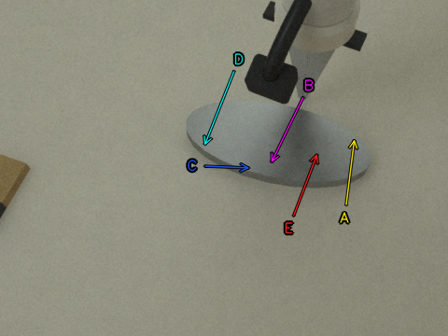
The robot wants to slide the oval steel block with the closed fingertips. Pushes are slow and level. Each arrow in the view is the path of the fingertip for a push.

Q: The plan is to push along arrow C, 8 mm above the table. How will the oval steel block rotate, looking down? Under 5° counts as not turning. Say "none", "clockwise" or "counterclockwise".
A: none
